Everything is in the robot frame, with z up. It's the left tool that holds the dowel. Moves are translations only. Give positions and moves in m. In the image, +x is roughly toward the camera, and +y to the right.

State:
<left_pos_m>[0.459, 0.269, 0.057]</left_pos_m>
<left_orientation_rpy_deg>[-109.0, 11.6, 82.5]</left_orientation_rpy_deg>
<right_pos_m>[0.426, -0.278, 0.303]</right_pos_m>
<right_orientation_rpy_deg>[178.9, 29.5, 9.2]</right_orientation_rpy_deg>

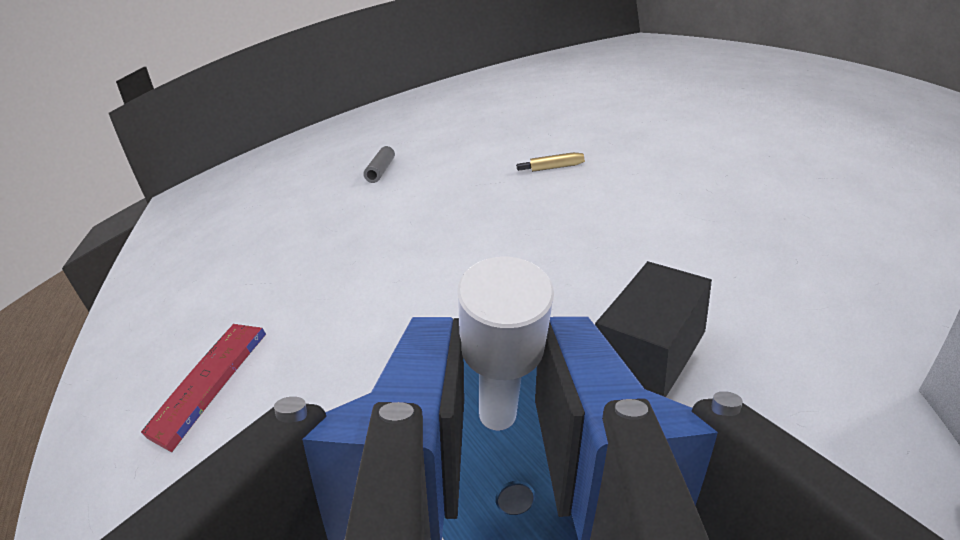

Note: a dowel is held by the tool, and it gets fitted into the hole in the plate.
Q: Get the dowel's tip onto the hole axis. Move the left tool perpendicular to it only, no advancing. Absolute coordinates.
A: [0.474, 0.268, 0.057]
